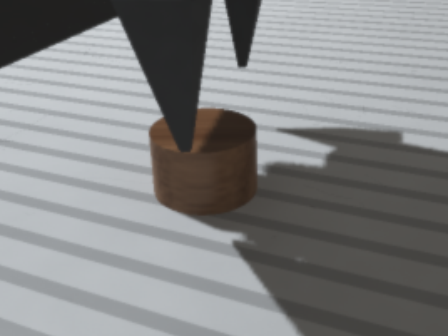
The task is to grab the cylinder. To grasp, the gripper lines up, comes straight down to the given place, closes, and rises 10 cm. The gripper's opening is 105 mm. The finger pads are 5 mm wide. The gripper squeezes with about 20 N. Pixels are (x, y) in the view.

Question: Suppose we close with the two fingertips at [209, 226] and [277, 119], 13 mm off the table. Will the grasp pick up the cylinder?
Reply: No.
